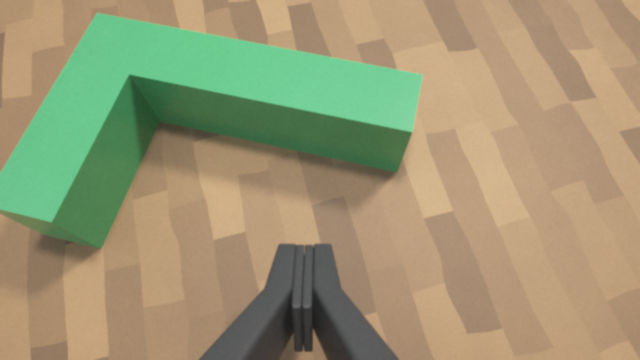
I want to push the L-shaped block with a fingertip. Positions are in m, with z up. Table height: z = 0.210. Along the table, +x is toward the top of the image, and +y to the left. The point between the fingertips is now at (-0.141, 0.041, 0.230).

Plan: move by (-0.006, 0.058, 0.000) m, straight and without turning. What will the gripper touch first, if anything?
Nothing
